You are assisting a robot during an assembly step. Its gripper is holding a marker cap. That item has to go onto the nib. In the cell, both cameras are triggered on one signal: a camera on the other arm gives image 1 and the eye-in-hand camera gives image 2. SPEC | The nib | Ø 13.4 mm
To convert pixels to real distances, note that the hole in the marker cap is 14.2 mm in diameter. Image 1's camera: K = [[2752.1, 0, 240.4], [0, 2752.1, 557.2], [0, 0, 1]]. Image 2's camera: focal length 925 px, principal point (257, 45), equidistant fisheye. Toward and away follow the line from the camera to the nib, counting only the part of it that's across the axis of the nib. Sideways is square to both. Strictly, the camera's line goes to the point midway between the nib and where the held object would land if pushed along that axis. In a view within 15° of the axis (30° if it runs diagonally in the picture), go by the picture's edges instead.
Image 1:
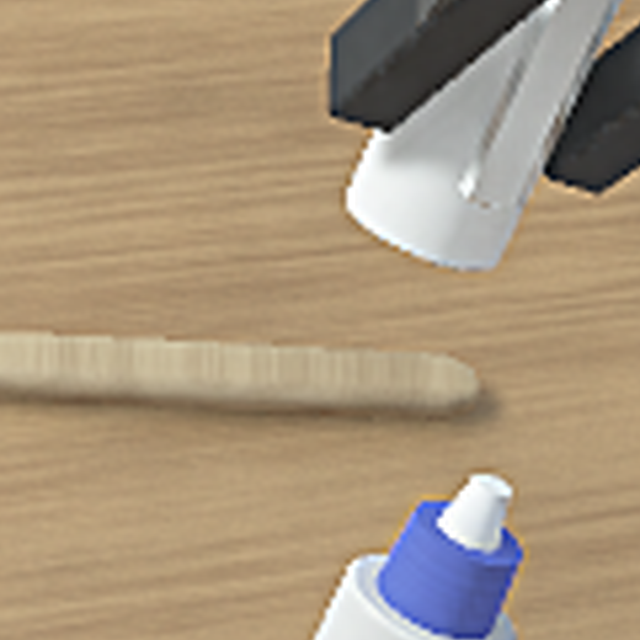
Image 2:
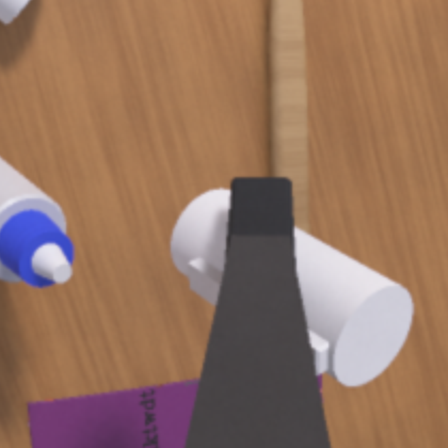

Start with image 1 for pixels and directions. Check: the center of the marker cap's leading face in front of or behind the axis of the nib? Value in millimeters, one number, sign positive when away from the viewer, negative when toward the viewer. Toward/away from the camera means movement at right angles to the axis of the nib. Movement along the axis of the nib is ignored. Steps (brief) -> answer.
Image 1: leading end at (421, 230), nib at (492, 484)
Image 2: leading end at (209, 233), nib at (62, 273)
Let g be the gap along the axis, d the offset away from image 1's camera, and s the offset to the right in image 1
s ≈ -17.9 mm
In image 1 it looks 20.8 mm out along the axis: 0.92 g + 0.38 d + 0.01 s = 20.8
In image 2 it looks -23.0 mm across the axis (down is positive): -0.45 d + 0.89 s = -23.0
Solving: g = 16.3 mm, d = 15.7 mm
So: 15.7
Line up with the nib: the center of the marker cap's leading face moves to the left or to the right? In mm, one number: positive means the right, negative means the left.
17.9
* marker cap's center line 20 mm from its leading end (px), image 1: (499, 59)
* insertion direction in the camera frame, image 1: [-0.37, 0.82, 0.44]
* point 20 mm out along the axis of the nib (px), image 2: (120, 323)
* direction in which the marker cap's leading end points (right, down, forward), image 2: [-0.65, -0.25, 0.72]
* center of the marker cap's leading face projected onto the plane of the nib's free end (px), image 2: (157, 199)
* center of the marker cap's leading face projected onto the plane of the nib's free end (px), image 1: (362, 362)
